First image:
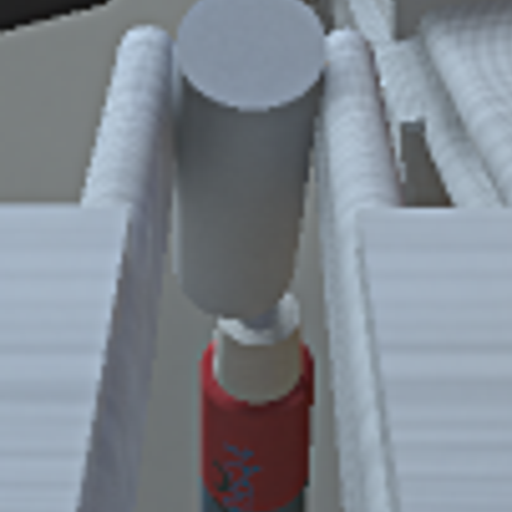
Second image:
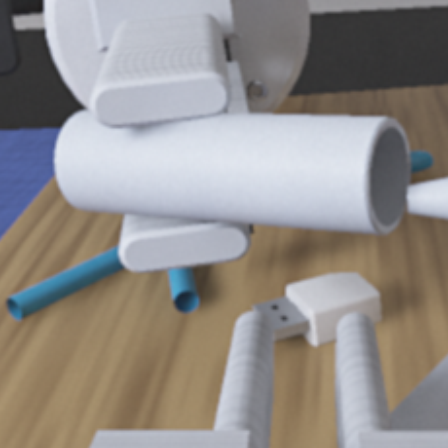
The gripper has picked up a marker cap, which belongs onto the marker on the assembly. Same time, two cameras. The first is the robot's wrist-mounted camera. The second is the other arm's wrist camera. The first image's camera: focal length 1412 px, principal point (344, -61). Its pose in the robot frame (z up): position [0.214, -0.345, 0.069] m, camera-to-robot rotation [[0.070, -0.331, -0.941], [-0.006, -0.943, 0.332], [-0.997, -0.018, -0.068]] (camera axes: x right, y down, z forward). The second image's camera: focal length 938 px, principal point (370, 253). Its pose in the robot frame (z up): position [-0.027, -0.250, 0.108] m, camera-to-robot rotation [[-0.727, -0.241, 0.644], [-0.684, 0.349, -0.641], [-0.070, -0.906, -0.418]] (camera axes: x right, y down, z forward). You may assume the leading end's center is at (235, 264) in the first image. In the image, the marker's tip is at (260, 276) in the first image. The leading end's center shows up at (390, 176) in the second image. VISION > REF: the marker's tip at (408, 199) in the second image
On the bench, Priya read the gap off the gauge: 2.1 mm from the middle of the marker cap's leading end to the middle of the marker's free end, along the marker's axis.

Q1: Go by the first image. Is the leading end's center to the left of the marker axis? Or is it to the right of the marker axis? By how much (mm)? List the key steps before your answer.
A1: Leading end at (235, 264), marker at (260, 276)
Gap along the axis ≈ 2.1 mm
Pushed straight on, it lands at (235, 276)
Its miss has a component of 25.1 px left
Scale that way ≈ 8.51 px/mm
Offset = 25.1 / 8.51 = 2.9 mm
=> Left, 2.9 mm
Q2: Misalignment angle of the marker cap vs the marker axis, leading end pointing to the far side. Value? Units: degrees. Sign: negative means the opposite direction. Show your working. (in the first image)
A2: Leading end at (235, 264)
30 mm back along its center line: (245, 129)
If it were straight, that would be at (238, 63)
The difference has a component of 55.8 px to the near side
At about 6.31 px/mm, that's 55.8 / 6.31 = 8.8 mm
Its tail end leans asin(8.8 / 30) = 17° that way, so its leading end points to the far side
=> 17
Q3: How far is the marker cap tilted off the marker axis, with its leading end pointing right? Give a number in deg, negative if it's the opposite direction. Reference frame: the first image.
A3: -2
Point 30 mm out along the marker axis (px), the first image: (265, 78)
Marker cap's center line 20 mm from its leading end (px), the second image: (245, 169)
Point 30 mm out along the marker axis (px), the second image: (167, 205)
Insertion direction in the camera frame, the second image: [0.99, -0.02, -0.13]
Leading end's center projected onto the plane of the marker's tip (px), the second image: (407, 176)
